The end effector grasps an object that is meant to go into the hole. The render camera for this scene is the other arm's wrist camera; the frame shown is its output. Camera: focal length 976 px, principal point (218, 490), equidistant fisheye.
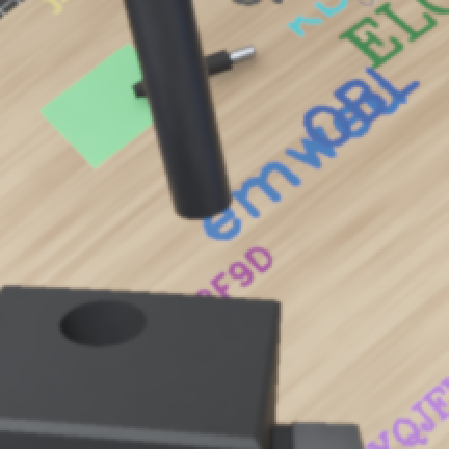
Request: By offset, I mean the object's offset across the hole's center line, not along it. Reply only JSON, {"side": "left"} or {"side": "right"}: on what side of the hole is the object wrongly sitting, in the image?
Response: {"side": "right"}
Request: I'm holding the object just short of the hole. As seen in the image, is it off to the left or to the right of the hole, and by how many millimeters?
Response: To the right, 14.2 mm
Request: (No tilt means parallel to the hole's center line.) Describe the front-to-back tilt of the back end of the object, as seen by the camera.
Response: Leaning toward the camera
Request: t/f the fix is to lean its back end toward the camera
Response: false
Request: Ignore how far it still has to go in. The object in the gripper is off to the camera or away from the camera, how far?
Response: Away from the camera, 18.6 mm.
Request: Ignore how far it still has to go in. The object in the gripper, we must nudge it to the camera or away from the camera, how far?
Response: To the camera, 18.6 mm.
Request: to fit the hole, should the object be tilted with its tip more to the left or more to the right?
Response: left
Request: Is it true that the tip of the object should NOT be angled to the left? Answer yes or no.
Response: no
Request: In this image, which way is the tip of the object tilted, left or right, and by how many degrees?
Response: Right, 11 degrees
